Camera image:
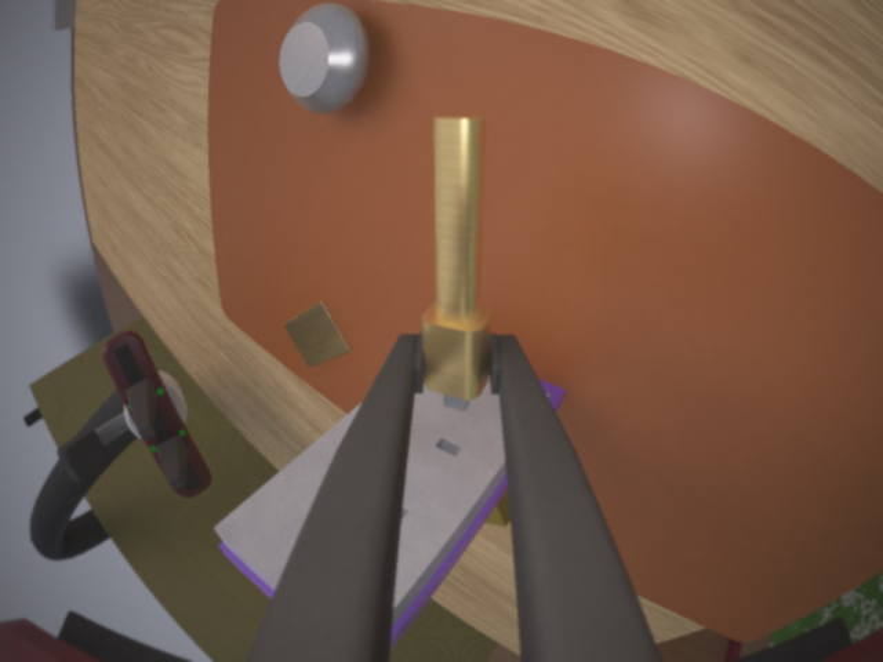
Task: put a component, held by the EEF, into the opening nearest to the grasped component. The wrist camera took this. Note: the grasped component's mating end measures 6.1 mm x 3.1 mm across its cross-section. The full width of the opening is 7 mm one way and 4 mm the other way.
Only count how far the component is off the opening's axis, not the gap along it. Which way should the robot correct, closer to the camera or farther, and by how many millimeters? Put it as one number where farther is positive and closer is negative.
+1 mm
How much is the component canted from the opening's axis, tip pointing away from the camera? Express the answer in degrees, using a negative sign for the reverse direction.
-1
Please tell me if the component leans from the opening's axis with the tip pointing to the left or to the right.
Right
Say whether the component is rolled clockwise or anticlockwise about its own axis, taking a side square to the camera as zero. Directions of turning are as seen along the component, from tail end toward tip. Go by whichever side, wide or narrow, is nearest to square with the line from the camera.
Clockwise
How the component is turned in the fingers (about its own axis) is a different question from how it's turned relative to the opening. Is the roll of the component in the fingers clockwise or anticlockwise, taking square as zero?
Clockwise
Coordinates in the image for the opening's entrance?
[448, 446]
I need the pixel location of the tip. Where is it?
[456, 405]
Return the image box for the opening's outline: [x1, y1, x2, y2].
[434, 437, 462, 455]
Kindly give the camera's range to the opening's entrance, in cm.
12.7 cm
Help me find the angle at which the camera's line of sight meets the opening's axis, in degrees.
42°
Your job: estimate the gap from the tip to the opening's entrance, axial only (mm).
17 mm
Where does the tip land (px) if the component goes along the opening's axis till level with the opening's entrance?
[454, 449]
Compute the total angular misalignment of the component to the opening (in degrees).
2°
